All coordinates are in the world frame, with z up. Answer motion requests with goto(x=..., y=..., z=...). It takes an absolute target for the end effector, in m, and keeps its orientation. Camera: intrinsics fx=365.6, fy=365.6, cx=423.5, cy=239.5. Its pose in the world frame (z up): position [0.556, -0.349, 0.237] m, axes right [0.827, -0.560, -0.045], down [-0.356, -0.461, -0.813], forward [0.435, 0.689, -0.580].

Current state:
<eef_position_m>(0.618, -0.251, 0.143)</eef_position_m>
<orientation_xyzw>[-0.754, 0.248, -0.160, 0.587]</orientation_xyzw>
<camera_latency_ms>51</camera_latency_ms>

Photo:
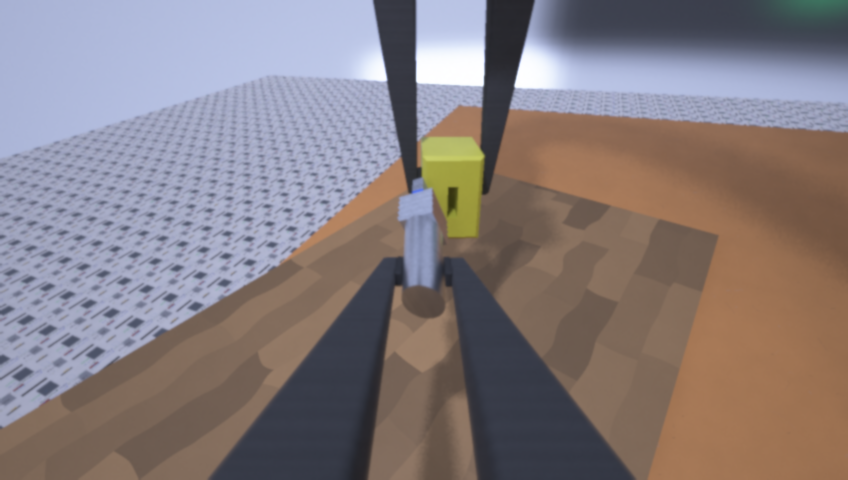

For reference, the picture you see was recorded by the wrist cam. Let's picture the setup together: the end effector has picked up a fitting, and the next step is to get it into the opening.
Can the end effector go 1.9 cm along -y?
goto(x=0.618, y=-0.270, z=0.143)
